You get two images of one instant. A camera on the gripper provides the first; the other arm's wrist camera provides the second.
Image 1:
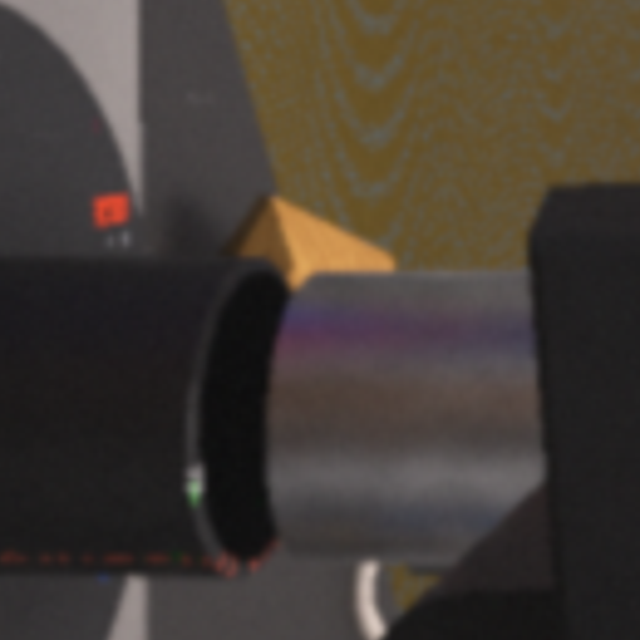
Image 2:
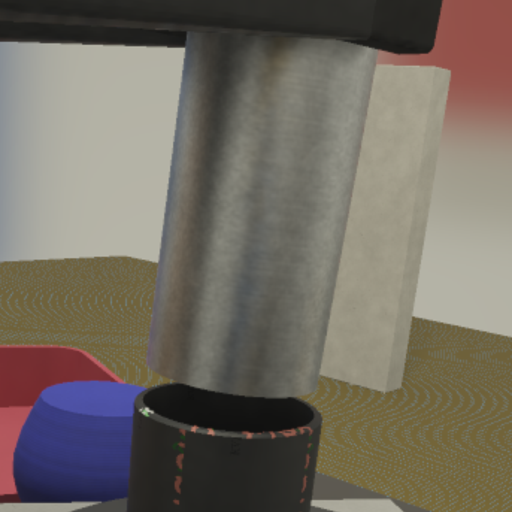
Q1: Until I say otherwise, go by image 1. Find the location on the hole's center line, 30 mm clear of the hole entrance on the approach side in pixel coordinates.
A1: [570, 416]

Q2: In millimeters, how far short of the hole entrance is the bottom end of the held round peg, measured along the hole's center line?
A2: 5.5 mm

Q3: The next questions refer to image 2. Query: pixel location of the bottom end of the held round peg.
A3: [231, 372]

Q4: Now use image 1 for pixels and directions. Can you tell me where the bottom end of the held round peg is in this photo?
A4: [313, 415]

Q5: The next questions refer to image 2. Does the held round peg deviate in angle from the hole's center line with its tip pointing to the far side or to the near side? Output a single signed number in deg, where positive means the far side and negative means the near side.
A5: -1

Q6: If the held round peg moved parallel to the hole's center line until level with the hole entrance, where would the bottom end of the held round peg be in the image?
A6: [228, 405]

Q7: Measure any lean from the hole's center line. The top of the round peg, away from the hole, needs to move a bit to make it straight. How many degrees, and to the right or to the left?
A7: 3° to the left

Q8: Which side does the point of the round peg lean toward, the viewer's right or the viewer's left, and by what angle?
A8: The viewer's left, 3°

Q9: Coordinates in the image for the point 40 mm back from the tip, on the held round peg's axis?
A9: [272, 106]

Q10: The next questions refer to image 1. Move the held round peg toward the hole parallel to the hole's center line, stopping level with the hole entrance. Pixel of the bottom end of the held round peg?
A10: [257, 415]

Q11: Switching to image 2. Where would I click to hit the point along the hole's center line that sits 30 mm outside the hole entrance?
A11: [248, 213]

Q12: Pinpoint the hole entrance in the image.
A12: [228, 405]

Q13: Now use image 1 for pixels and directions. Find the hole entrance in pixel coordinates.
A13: [257, 414]

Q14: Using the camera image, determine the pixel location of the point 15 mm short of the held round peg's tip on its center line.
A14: [472, 416]

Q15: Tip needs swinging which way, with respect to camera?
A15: Away from the camera.

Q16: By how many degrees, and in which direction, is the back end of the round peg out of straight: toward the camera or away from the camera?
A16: 3°, away from the camera
